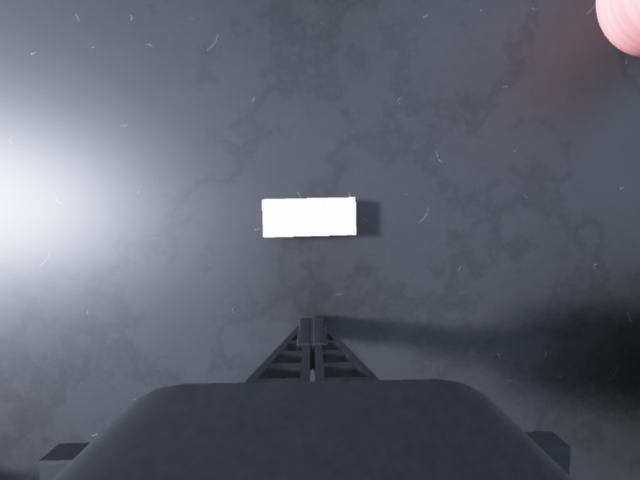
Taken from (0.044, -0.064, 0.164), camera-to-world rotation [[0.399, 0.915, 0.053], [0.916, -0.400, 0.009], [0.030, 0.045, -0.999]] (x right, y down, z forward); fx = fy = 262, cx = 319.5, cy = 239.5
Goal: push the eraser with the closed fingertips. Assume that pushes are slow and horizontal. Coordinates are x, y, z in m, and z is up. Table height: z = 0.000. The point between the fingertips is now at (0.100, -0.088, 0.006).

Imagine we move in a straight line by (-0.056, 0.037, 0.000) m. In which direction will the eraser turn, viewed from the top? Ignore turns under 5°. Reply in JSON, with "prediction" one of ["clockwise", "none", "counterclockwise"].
{"prediction": "counterclockwise"}
